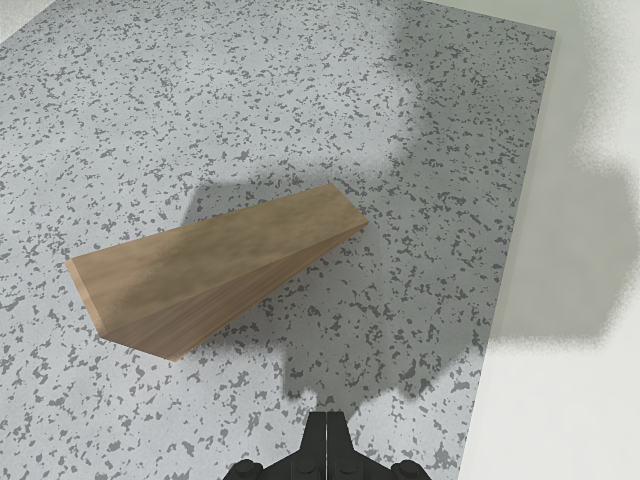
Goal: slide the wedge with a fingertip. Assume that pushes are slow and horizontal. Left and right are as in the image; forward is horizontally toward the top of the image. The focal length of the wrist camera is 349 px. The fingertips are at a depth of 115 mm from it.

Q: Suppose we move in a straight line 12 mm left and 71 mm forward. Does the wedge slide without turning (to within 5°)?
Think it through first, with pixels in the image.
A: The push goes from [326, 425] to [297, 235].
In the image, it goes mostly up.
The center of mass is at [223, 269]. Projected to the push's height, it's at [230, 278].
The push's line passes right of the center of mass.
Pushing up, right of the center of mass, turns it counterclockwise.
Answer: No
